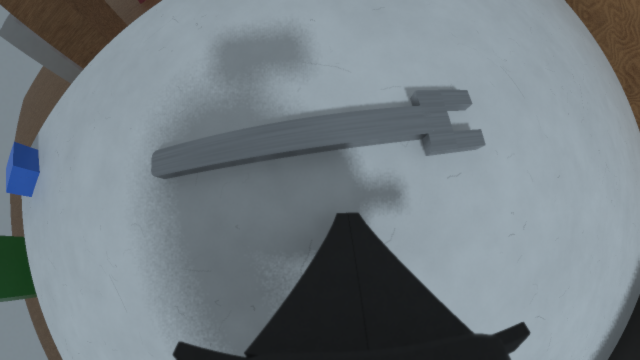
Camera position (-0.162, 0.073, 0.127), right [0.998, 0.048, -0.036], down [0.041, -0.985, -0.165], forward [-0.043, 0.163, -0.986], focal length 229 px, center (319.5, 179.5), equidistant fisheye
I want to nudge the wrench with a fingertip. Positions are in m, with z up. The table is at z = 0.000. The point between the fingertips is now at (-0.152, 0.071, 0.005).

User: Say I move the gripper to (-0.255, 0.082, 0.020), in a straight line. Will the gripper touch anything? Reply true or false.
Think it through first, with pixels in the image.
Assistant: Path of the gripper's tip: (347, 222) to (165, 188)
Height above the table: 0.005 m to 0.020 m
Nothing is in the way.
Answer: false

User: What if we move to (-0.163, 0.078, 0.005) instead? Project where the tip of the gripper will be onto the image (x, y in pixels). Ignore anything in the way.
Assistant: (327, 209)

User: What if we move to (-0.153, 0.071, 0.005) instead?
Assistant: (345, 222)

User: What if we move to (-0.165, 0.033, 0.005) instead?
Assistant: (318, 289)

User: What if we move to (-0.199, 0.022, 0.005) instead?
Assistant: (257, 302)
